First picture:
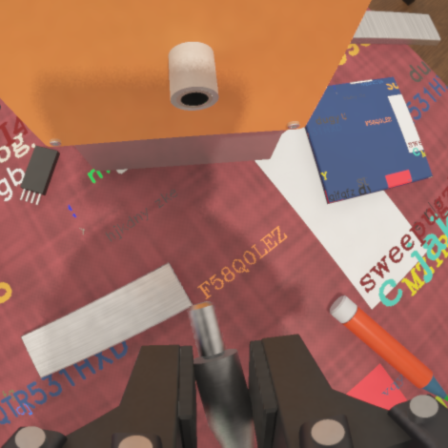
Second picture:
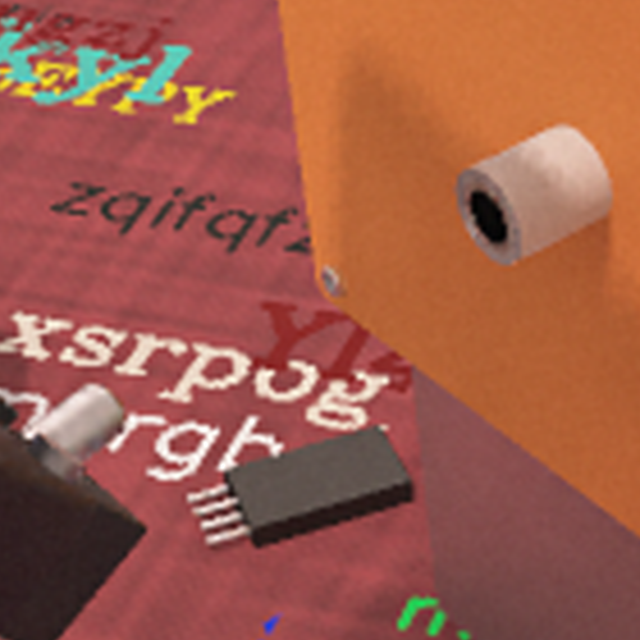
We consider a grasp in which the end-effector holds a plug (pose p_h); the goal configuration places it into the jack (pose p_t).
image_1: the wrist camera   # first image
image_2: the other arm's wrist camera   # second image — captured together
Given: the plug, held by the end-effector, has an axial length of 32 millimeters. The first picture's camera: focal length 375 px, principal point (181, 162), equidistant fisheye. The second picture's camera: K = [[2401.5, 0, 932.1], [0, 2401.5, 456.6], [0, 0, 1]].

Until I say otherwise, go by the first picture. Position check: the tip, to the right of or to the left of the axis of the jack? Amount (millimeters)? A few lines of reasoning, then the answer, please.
Tip at (199, 303), jack at (194, 99)
Gap along the axis ≈ 43.3 mm
Pushed straight in, it lands at (187, 103)
Its miss has a component of 7.8 px to the left
Scale that way ≈ 4.47 px/mm
Offset = 7.8 / 4.47 = 1.7 mm
So: Left, 1.7 mm
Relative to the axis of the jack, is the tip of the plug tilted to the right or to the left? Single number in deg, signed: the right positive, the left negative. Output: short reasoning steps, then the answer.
Tip at (199, 303)
30 mm back along its center line: (237, 439)
If it were straight, that would be at (207, 445)
The difference has a component of 29.9 px to the right
At about 5.08 px/mm, that's 29.9 / 5.08 = 5.9 mm
Its tail end leans asin(5.9 / 30) = 11° that way, so its tip points to the left
So: -11
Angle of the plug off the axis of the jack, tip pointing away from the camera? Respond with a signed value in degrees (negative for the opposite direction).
-1
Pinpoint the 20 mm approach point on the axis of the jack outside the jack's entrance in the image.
(201, 186)
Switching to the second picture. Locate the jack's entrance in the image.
(488, 217)
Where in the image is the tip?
(111, 404)
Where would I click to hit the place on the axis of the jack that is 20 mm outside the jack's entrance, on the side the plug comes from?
(327, 297)
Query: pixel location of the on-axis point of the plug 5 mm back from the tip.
(70, 433)
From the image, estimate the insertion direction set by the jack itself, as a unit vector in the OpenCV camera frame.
[0.69, -0.45, 0.57]
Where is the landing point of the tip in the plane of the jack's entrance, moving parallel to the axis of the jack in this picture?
(478, 221)
